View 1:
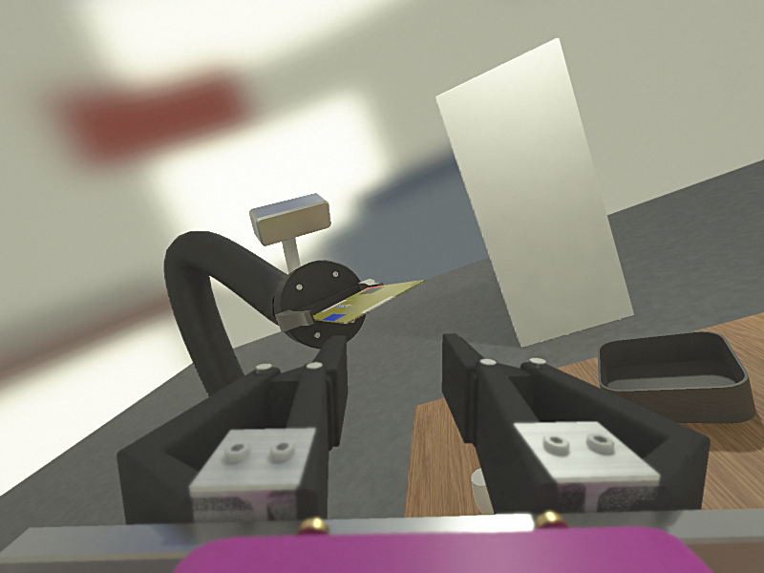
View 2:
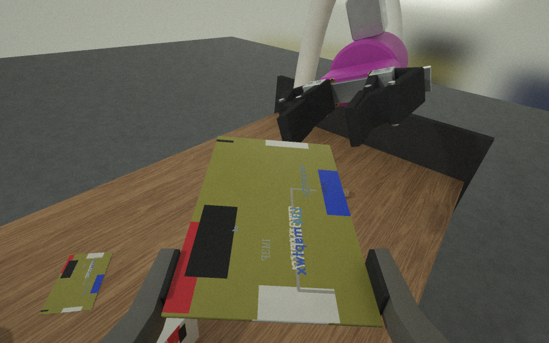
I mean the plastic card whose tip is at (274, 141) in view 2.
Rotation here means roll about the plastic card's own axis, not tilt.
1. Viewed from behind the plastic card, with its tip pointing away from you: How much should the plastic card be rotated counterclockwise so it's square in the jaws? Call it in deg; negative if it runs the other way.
5
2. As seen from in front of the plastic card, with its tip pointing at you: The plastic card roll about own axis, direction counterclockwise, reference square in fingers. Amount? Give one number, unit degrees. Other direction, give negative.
5
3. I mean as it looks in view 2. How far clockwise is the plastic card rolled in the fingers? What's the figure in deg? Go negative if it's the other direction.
5
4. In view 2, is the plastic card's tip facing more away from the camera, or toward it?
away
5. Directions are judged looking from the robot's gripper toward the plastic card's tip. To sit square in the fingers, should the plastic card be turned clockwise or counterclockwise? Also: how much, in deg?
5° counterclockwise
